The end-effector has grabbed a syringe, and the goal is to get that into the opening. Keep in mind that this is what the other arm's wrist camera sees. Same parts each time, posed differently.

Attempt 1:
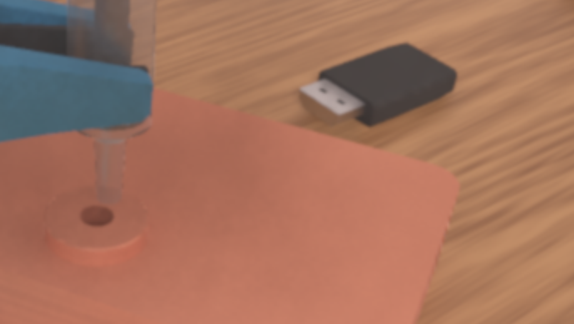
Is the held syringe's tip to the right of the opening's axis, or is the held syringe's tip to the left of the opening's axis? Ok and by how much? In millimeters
Right, 2 mm
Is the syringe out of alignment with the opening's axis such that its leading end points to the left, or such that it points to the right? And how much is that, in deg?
Right, 1°
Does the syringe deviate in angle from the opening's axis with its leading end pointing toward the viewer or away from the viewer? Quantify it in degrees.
Toward, 6°

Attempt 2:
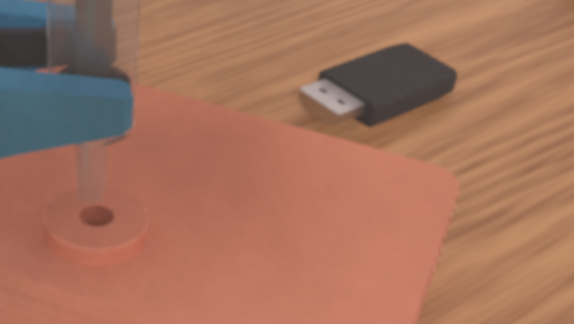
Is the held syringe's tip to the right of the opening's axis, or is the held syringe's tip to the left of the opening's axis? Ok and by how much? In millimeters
Left, 1 mm
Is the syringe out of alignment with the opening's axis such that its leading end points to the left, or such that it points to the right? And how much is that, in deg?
0°
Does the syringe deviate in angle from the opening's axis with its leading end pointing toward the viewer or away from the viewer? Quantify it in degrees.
Away, 1°

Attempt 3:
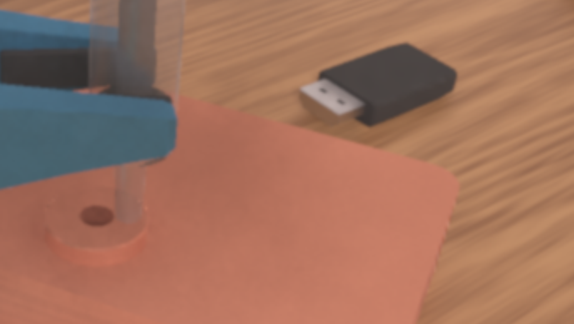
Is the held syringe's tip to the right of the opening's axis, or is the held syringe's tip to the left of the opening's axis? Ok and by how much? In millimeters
Right, 5 mm
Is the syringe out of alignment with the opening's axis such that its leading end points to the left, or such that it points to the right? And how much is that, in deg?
0°
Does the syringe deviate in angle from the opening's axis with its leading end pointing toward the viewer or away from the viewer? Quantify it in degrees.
0°

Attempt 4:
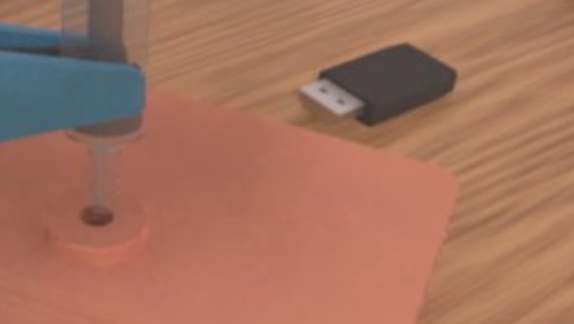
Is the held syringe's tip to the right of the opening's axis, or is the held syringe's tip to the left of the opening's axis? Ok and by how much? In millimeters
Right, 1 mm
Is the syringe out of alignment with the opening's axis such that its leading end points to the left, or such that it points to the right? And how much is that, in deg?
Right, 1°
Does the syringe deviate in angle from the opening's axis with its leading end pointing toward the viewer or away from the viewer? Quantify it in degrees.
Toward, 8°

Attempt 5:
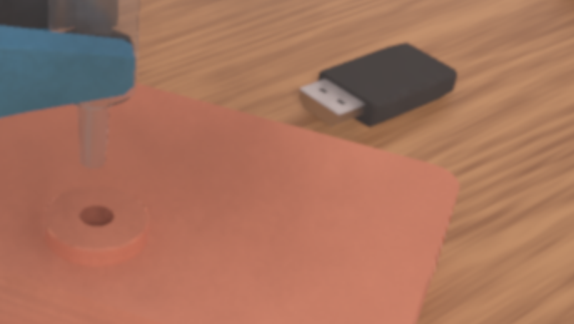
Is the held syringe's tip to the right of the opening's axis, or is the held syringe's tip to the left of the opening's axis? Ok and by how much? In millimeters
Left, 1 mm
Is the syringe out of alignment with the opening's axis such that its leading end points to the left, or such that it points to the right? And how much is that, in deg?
0°
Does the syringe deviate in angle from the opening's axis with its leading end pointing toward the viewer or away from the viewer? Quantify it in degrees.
0°

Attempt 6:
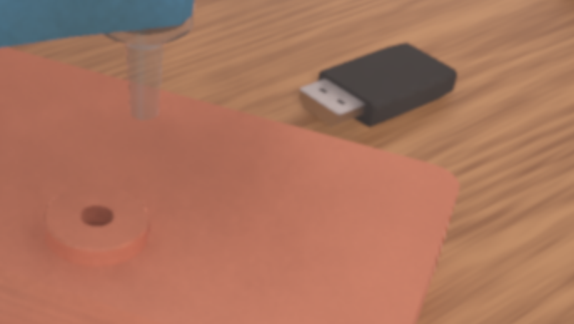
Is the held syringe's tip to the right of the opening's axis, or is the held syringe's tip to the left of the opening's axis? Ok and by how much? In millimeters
Right, 7 mm
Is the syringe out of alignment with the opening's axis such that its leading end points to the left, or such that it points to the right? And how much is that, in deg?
Right, 2°
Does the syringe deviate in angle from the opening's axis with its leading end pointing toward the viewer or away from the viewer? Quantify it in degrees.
0°
